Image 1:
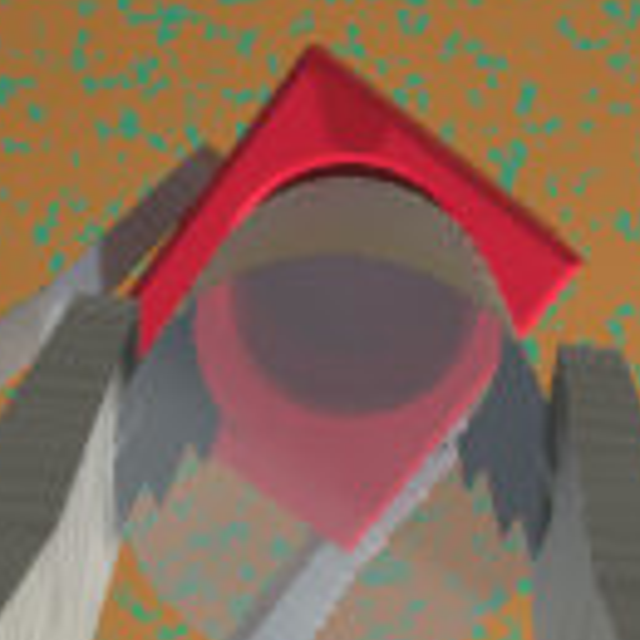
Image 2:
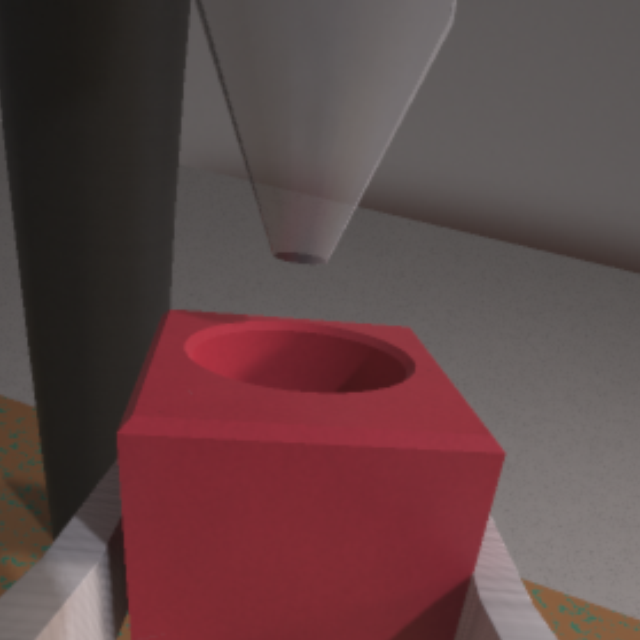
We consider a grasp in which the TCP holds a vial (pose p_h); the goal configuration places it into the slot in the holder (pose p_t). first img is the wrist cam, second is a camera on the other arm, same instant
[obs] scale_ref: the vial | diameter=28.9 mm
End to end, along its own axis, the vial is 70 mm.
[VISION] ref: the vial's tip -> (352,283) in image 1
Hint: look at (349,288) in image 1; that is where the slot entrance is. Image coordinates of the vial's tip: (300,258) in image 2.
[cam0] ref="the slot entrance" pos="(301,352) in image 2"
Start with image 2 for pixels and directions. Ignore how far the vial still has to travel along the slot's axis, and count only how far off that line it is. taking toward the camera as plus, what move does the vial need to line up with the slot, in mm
+2.3 mm

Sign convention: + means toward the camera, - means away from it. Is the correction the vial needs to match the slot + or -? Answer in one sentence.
The correction is +.
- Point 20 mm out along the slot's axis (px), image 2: (315,189)
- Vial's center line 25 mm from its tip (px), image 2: (322,18)
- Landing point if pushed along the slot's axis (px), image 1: (354,268)
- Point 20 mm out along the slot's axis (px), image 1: (345,319)
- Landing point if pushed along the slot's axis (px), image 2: (293,346)
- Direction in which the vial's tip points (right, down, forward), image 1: [-0.01, -0.28, 0.96]

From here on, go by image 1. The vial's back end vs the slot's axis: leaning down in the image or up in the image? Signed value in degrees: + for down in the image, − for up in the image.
+1
